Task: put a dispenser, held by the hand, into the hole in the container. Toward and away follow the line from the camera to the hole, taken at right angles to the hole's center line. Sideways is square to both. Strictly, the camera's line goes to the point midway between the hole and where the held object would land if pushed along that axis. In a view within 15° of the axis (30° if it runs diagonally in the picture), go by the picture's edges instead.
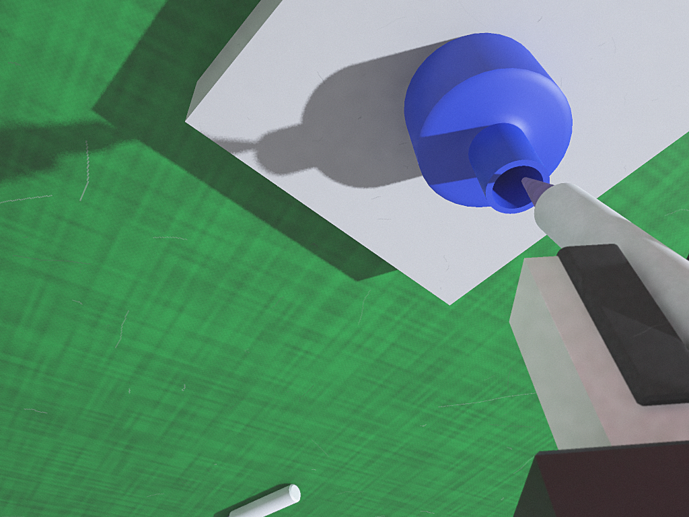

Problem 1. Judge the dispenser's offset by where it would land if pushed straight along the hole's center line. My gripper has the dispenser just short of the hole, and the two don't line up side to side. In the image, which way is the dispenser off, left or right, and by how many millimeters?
Right, 2.3 mm
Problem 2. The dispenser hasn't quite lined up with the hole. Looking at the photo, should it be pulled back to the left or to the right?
It should be pulled back to the left.
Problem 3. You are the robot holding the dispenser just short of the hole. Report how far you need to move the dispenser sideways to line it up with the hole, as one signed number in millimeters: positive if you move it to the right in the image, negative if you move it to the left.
-2.3 mm
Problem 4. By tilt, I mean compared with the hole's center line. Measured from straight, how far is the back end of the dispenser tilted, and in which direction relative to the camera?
11°, toward the camera
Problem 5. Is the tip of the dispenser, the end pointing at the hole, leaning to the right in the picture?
No
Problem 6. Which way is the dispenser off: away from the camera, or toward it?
toward
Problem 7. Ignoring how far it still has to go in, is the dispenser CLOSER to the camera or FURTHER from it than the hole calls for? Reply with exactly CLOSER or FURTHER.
CLOSER
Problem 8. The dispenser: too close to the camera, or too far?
Too close
